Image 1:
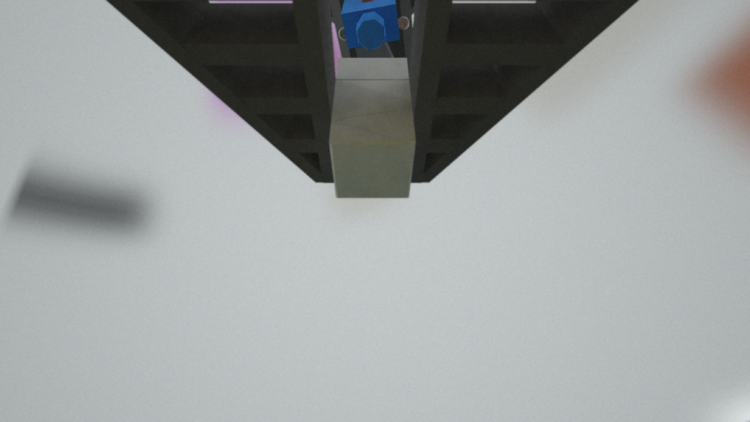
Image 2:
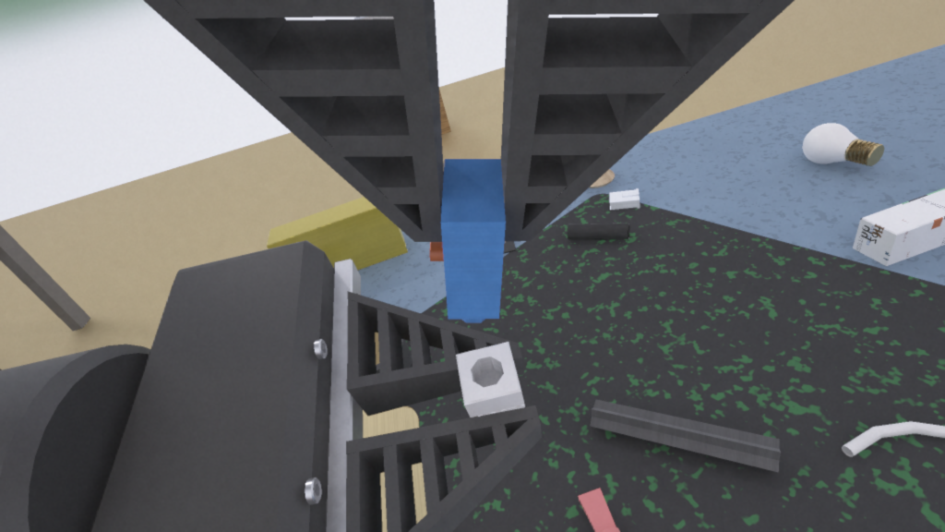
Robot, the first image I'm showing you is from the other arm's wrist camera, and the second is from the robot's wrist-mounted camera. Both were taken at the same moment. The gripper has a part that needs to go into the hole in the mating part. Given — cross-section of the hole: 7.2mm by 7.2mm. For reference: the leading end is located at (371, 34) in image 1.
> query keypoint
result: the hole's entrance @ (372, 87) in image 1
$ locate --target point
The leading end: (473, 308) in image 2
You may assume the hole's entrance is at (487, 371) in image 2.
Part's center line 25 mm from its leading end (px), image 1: (371, 9)
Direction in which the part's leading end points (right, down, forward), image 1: [0.00, 0.67, -0.75]
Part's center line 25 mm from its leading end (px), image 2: (472, 205)
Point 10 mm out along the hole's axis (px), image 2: (479, 349)
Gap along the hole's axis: 24.3 mm
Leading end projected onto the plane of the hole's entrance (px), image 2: (492, 368)
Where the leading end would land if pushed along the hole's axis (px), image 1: (370, 93)
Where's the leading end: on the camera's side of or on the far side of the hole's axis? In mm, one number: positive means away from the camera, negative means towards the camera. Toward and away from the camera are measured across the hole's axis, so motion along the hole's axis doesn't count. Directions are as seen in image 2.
0.2
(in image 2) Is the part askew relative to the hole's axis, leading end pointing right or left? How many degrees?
Left, 10 degrees
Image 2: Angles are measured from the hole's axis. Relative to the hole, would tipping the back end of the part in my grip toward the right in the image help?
No
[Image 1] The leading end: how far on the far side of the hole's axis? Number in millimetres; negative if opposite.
1.4
